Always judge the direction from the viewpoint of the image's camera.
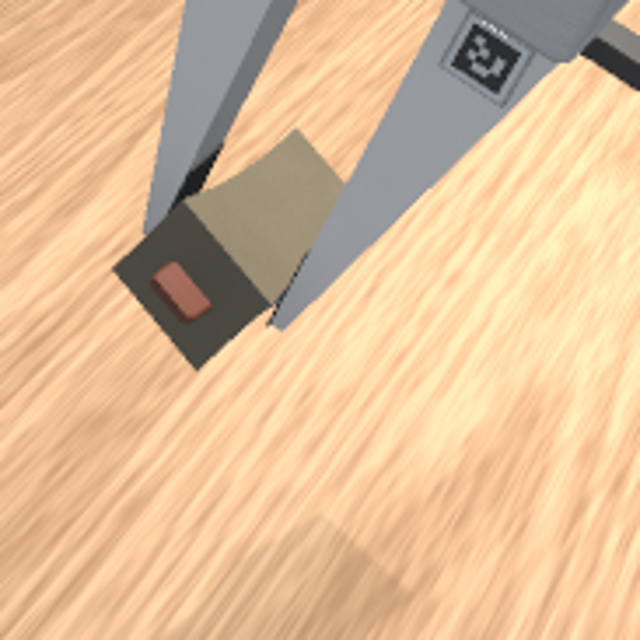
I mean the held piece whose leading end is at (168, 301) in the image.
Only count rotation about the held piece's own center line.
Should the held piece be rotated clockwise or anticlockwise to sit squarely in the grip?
Anticlockwise
